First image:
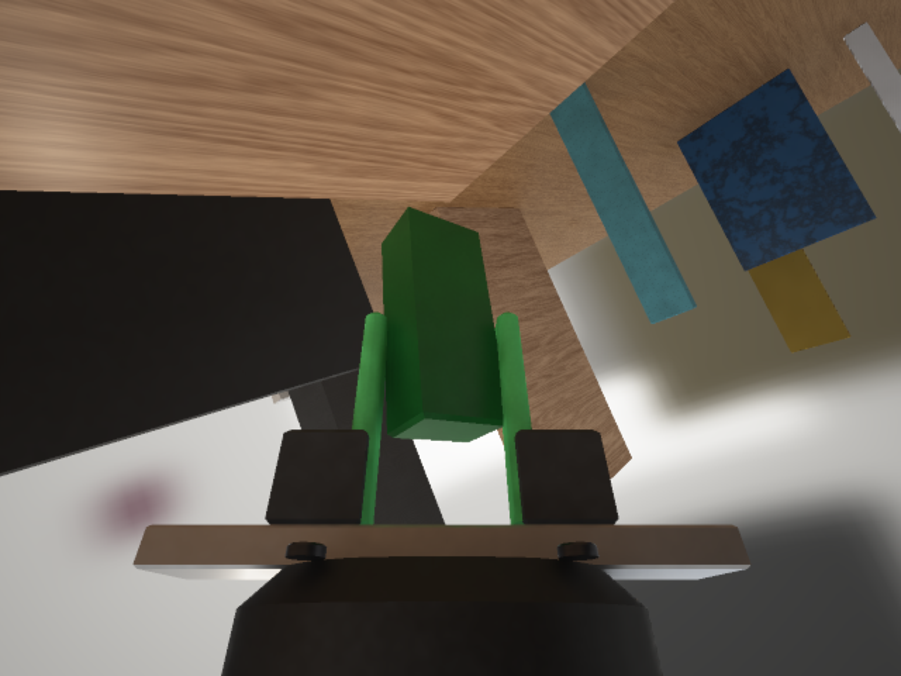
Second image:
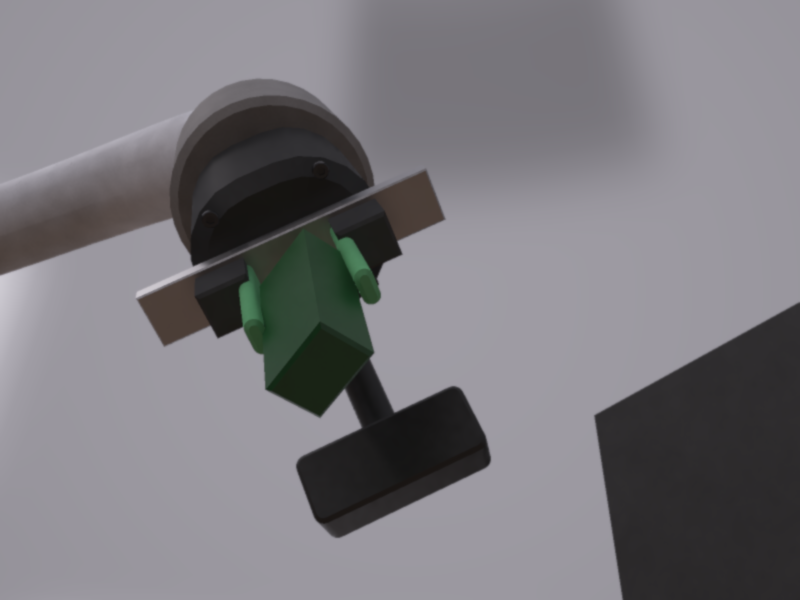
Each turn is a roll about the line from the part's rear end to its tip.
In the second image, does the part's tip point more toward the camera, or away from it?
Toward
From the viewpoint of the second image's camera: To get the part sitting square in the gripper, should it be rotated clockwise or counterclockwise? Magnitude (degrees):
Clockwise, 32°
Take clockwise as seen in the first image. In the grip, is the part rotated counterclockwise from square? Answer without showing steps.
No
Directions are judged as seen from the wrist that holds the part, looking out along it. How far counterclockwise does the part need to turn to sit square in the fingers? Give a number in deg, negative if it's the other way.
32
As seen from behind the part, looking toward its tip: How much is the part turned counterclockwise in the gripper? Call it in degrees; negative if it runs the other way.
-32
